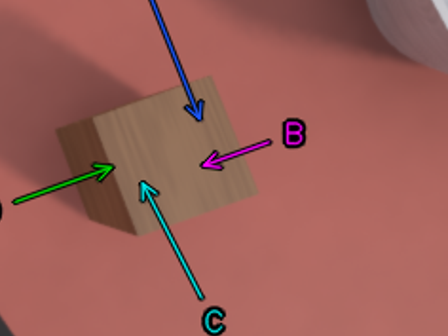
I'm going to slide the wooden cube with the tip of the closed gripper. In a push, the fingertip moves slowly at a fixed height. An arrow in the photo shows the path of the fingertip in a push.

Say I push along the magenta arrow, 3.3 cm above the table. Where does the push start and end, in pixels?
From [269, 142] to [203, 165]

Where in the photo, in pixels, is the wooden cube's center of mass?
[142, 156]

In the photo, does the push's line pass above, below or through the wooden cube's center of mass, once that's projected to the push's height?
Below it

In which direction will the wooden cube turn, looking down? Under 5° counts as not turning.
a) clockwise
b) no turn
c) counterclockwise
a
